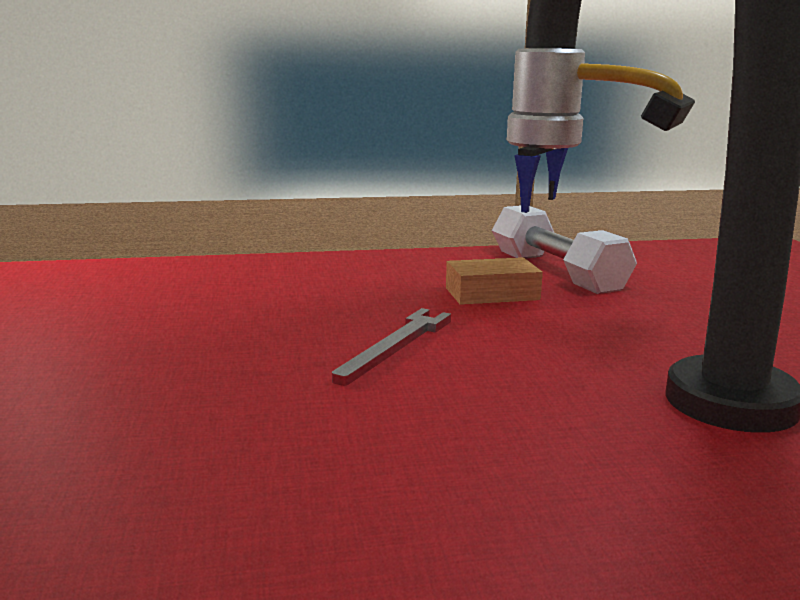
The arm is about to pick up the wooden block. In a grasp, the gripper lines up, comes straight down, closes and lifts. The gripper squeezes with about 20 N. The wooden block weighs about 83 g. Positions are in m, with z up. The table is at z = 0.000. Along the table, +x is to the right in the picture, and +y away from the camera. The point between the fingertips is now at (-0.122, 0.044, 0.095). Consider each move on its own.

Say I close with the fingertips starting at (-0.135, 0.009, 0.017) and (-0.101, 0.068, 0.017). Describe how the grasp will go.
A finger catches its edge, and pushes it aside.

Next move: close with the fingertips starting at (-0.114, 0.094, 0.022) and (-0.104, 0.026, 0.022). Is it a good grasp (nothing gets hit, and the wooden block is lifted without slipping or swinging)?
No

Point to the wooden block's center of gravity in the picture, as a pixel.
(492, 280)

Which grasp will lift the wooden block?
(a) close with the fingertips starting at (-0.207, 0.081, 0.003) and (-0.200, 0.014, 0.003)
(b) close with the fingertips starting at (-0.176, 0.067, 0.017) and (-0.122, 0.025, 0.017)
(a)

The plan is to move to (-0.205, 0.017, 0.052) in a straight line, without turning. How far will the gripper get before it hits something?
All the way

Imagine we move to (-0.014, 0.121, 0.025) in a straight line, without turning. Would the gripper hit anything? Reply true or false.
true

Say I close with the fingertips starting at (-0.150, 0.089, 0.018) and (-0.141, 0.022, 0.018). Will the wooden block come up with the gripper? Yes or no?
Yes

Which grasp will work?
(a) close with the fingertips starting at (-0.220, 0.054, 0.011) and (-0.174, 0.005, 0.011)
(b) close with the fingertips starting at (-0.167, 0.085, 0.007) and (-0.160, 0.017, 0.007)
(b)

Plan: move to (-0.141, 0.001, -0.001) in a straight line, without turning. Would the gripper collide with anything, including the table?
Yes

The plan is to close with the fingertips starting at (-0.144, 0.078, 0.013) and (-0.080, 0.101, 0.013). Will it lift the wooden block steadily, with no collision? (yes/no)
no
